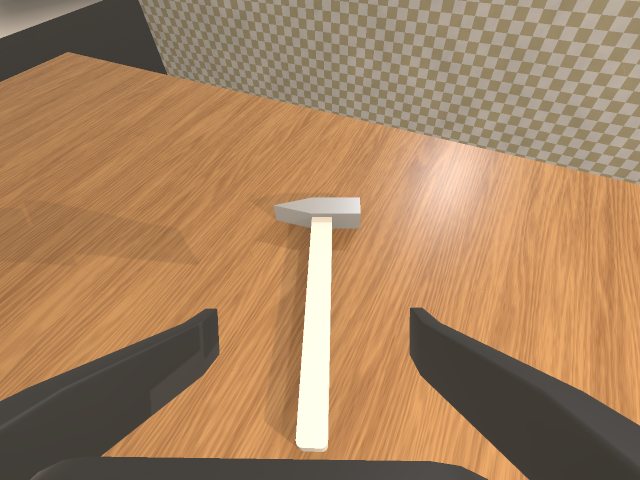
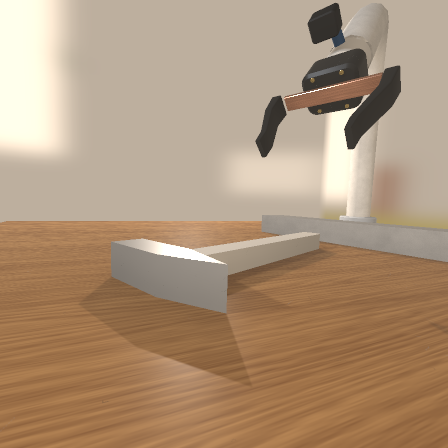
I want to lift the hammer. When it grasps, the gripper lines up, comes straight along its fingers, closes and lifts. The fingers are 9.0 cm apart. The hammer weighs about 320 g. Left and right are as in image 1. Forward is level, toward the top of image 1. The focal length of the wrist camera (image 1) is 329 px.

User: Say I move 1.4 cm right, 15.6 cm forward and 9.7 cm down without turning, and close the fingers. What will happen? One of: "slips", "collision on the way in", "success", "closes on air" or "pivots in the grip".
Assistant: success

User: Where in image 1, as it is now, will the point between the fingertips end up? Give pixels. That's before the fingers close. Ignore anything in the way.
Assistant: (334, 223)
